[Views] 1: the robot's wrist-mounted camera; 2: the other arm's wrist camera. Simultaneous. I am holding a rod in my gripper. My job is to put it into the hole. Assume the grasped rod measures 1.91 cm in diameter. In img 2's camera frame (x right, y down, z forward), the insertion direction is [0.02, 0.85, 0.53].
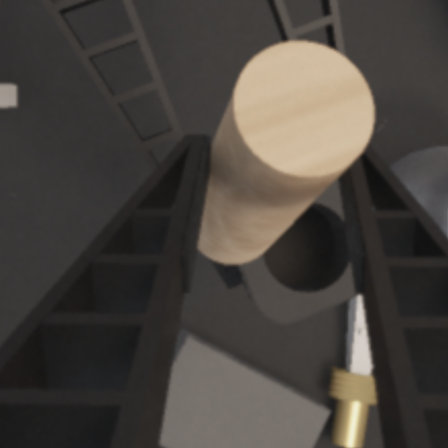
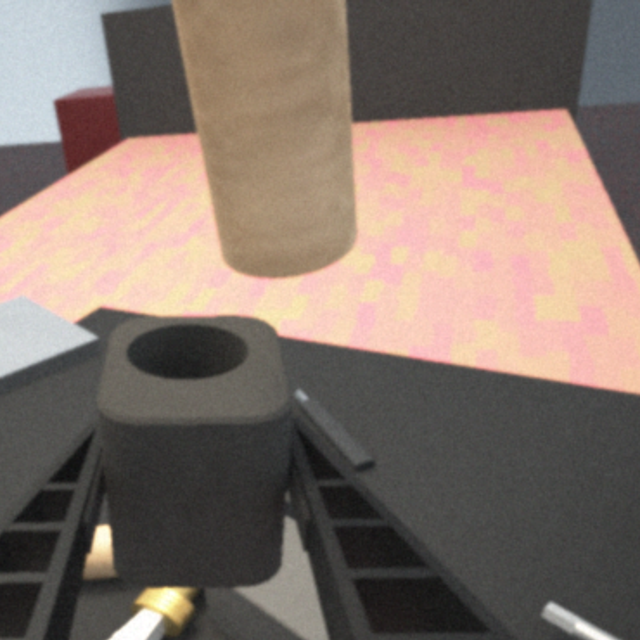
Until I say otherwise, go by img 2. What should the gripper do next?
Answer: Swing the rod's tail end 10° to the right and 10° away from the viewer, pivoting on its tip. Move the rod 15 mm to the left and 12 mm away from the viewer. Then slide it straight in.
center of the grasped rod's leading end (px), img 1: (232, 217)
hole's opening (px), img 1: (307, 246)
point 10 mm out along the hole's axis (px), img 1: (312, 248)
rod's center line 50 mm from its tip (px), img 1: (279, 146)
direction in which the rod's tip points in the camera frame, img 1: [-0.18, 0.32, 0.93]
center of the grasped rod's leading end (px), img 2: (288, 241)
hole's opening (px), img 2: (187, 350)
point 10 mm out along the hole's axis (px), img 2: (186, 295)
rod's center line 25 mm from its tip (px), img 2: (264, 53)
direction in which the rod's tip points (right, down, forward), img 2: [0.20, 0.74, 0.65]
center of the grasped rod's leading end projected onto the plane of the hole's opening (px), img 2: (280, 386)
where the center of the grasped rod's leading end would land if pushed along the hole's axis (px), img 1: (228, 217)

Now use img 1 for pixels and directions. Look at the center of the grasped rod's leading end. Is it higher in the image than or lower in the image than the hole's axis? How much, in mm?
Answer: higher, 7 mm

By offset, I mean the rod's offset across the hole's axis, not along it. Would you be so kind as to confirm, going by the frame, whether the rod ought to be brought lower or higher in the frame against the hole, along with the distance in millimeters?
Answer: Lower, 7 mm
